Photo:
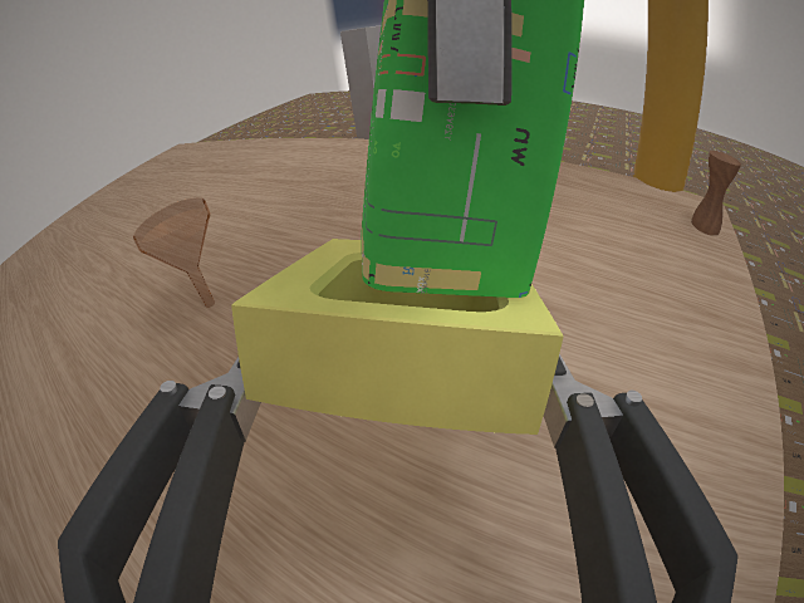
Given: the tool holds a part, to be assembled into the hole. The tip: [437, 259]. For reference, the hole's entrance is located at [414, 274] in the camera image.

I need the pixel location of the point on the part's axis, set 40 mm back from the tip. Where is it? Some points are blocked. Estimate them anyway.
[459, 110]
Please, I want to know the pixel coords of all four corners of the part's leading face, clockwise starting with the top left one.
[360, 230], [485, 240], [537, 299], [362, 290]
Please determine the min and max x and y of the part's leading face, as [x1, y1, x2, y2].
[360, 230, 537, 299]
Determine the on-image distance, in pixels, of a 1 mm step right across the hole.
3.6
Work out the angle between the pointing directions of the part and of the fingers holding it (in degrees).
7 degrees
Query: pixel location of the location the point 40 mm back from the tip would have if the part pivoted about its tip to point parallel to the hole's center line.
[446, 111]
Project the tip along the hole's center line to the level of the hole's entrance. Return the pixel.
[436, 276]
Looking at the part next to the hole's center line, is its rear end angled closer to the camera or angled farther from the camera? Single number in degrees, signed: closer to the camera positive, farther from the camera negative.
8
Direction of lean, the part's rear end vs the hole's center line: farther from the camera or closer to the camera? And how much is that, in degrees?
closer, 8 degrees
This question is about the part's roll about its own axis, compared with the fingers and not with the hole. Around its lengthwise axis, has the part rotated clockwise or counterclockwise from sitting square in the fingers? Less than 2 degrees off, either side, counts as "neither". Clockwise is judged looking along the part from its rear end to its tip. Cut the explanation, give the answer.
counterclockwise
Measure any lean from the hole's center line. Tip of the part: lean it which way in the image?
Right
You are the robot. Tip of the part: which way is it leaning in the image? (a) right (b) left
b
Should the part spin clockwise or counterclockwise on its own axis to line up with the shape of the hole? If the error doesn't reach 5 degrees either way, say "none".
clockwise
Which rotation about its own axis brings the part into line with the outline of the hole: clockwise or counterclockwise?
clockwise
